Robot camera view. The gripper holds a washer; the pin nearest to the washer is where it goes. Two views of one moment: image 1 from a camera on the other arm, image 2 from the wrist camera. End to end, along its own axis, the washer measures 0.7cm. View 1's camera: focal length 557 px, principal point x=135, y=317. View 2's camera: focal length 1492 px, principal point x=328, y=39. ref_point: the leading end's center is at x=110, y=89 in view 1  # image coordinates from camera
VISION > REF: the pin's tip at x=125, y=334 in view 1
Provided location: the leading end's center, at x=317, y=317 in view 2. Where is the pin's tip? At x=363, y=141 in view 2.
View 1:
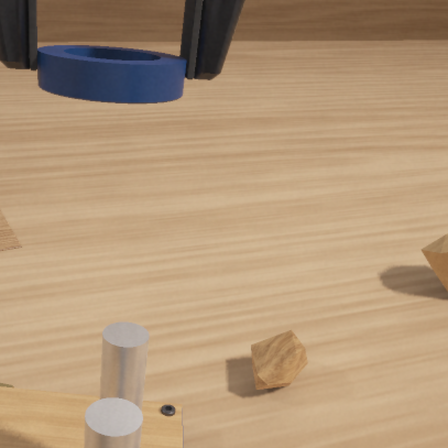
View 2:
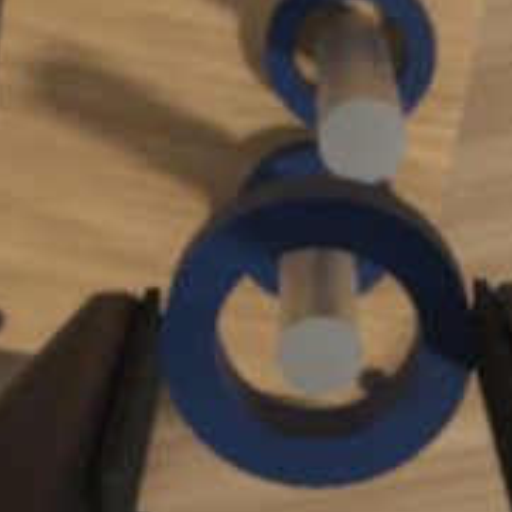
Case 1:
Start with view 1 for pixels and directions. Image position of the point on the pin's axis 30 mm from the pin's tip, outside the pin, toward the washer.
x=133, y=228
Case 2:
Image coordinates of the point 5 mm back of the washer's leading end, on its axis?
x=112, y=63
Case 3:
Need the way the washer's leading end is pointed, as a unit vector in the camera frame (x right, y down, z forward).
[-0.07, 0.86, 0.51]
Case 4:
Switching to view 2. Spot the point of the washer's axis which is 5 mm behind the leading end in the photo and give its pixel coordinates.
x=318, y=338
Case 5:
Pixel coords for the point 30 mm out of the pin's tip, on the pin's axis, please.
x=373, y=212
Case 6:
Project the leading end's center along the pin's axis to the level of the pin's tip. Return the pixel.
x=313, y=142
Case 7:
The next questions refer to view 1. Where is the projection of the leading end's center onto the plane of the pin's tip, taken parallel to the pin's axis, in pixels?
x=99, y=334
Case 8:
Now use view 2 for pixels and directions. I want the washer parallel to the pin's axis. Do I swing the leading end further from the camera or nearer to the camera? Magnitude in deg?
0 degrees
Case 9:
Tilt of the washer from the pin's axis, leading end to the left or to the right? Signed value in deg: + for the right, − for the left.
0
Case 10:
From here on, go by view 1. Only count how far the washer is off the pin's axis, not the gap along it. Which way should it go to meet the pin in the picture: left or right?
Right
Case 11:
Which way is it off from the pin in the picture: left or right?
Left
